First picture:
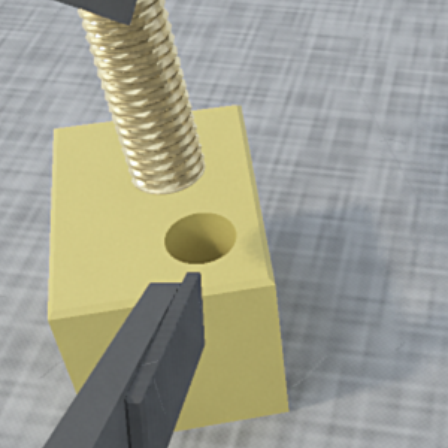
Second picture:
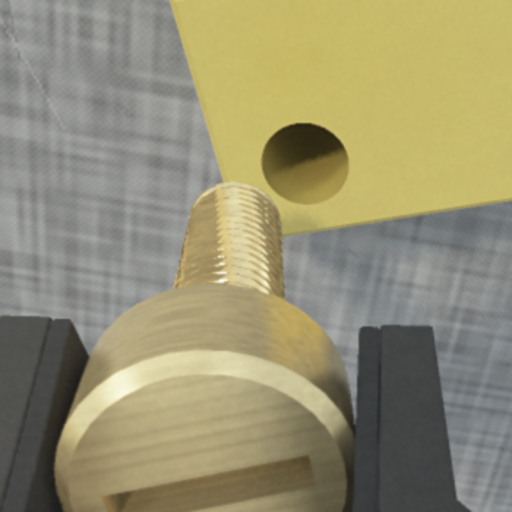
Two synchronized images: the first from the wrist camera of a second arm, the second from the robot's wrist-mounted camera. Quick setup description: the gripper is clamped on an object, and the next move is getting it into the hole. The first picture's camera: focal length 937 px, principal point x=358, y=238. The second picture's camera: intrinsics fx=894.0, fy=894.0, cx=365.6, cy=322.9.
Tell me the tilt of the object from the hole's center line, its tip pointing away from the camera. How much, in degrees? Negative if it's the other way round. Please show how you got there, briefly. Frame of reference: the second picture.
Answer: If it were straight, the object would be seen about 29° from end-on
It's seen about 22° from end-on
Its back end leans 29 - 22 = 7° towards the camera, so its tip points away from the camera
So: 7
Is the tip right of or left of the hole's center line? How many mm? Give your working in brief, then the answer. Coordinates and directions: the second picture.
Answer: Tip at x=235, y=224, hole at x=305, y=164
Gap along the axis ≈ 29.4 mm
Pushed straight in, it lands at x=257, y=155
Its miss has a component of 49.0 px left
Scale that way ≈ 5.13 px/mm
Offset = 49.0 / 5.13 = 9.6 mm
So: 9.6 mm left
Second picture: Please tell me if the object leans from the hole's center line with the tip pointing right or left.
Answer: Left
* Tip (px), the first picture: x=169, y=173
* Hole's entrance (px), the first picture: x=200, y=237
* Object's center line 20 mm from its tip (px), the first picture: x=146, y=92
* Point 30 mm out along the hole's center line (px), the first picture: x=182, y=142
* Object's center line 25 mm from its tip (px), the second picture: x=229, y=288
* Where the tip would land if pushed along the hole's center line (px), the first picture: x=188, y=267
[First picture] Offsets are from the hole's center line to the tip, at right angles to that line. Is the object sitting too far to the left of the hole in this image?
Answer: Yes
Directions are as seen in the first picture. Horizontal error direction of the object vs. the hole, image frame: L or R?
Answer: L
